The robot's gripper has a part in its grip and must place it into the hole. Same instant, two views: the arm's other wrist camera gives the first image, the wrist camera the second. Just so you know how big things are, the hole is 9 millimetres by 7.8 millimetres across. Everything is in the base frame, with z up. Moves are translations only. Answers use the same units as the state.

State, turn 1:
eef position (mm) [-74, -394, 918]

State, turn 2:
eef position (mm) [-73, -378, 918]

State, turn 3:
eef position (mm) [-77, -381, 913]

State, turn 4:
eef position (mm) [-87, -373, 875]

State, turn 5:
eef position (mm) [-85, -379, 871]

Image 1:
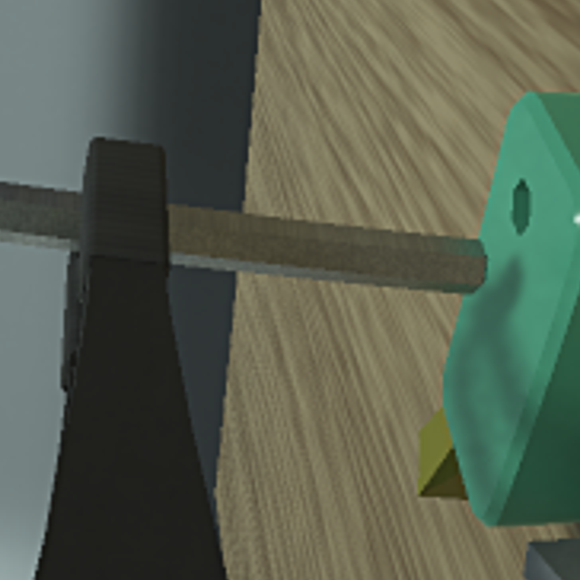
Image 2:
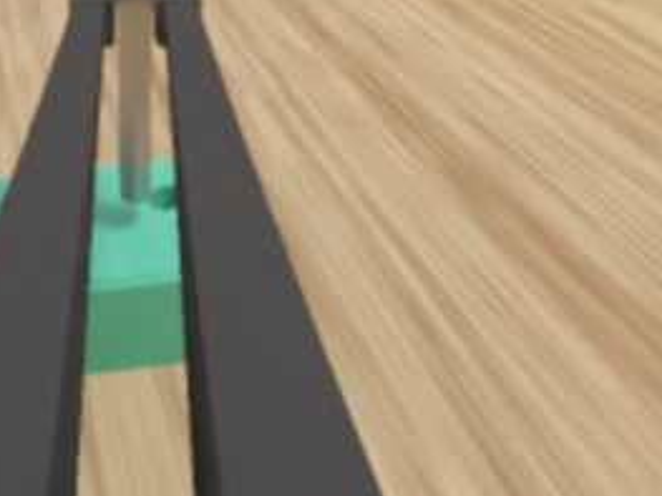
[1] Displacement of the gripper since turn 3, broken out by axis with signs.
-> [-8, 2, -42]

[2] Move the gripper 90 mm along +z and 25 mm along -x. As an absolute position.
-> [-110, -379, 961]
